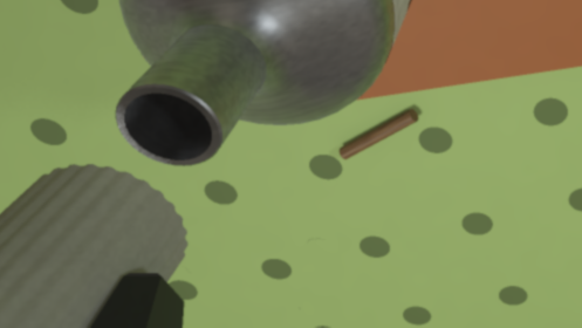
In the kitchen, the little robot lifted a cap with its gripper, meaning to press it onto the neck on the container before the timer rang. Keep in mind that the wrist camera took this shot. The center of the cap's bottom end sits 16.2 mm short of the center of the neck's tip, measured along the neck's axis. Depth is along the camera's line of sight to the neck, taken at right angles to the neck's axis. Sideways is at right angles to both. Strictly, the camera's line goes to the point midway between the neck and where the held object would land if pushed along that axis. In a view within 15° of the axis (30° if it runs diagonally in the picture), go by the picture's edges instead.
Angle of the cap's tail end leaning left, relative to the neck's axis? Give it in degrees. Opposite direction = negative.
2.6

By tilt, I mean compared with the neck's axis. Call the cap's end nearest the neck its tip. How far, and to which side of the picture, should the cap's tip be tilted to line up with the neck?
2.6° to the left

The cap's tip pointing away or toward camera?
away

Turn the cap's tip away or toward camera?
toward

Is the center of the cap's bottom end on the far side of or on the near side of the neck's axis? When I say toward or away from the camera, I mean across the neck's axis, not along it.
far side

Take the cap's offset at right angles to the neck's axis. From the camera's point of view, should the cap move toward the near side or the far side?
Toward the near side.
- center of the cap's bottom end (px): (107, 226)
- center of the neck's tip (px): (168, 127)
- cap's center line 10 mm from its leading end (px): (55, 287)
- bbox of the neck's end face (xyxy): [114, 85, 221, 167]
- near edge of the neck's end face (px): (193, 96)
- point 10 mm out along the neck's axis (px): (130, 174)
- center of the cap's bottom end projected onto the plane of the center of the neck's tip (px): (171, 145)
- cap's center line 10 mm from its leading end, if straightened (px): (57, 291)
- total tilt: 3.5°
